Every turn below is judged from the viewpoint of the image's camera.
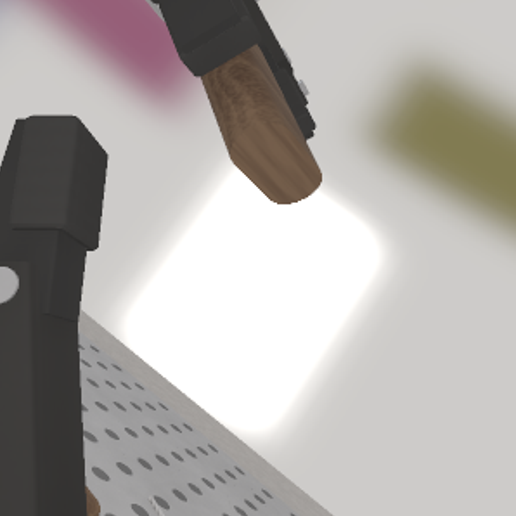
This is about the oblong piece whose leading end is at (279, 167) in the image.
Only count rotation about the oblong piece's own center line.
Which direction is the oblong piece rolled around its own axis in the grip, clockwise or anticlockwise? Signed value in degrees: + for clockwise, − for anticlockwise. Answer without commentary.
-3
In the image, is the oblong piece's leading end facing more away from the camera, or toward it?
toward
